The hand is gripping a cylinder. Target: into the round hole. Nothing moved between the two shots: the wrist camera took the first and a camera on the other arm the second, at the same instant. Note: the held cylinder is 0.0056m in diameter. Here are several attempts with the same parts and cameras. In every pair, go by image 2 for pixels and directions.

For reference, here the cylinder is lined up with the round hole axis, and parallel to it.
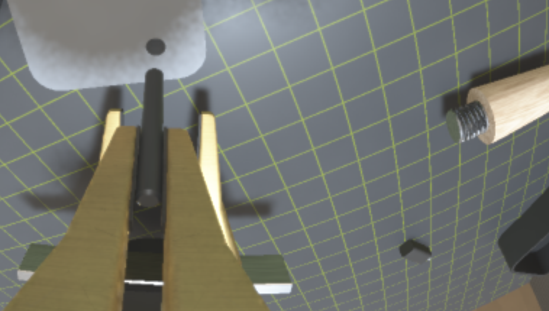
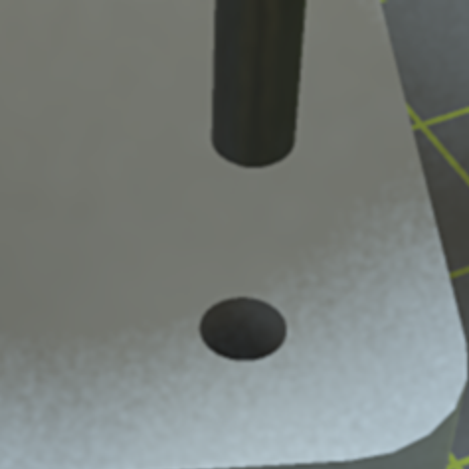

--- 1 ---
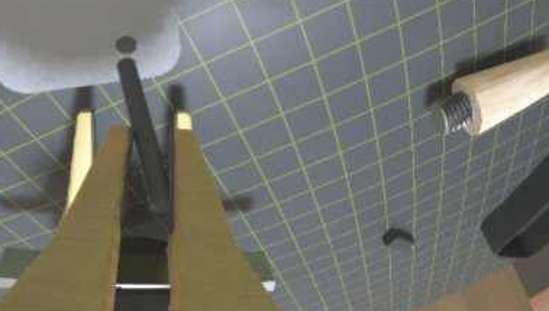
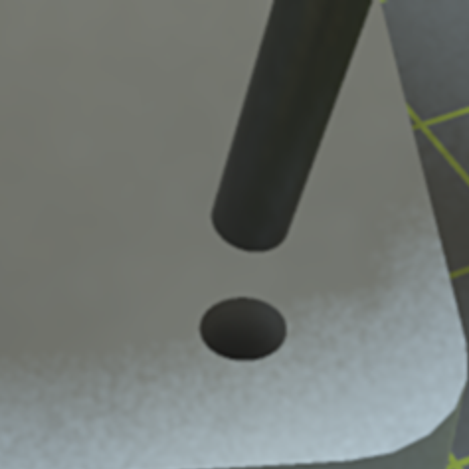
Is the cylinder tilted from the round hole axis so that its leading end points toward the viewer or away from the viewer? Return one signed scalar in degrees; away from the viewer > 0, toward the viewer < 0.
7
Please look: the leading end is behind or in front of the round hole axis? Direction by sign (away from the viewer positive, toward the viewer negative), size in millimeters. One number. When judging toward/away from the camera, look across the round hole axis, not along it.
0.0
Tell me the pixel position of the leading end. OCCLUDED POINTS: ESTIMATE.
x=248, y=227
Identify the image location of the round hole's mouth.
x=243, y=328
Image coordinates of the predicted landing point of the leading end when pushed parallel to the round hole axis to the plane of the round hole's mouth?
x=242, y=329
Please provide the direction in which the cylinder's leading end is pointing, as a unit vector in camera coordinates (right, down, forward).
[-0.18, 0.45, 0.87]

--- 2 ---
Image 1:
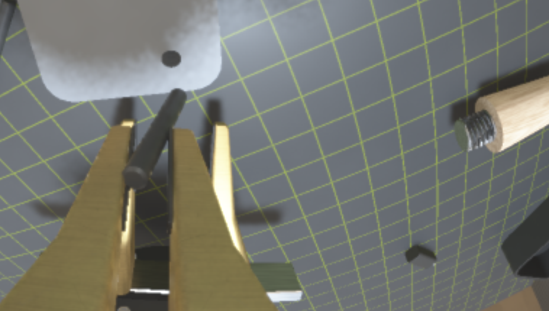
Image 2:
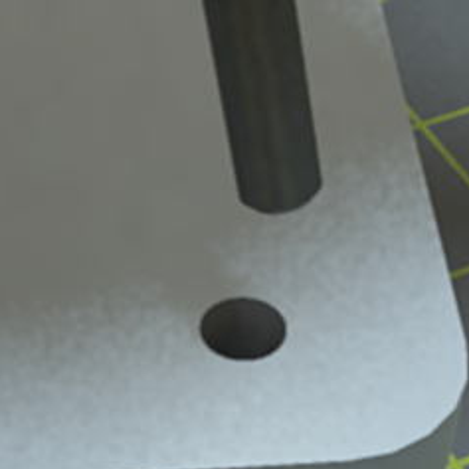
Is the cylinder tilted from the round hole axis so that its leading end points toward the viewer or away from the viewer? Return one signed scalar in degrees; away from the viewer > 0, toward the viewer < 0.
-14
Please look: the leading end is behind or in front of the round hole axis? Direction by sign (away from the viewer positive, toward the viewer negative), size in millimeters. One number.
-3.5
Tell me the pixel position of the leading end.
x=282, y=198
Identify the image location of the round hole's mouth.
x=243, y=328
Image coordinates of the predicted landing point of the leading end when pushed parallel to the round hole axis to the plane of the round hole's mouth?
x=269, y=365
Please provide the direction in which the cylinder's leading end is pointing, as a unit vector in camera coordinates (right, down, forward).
[0.19, 0.75, 0.63]
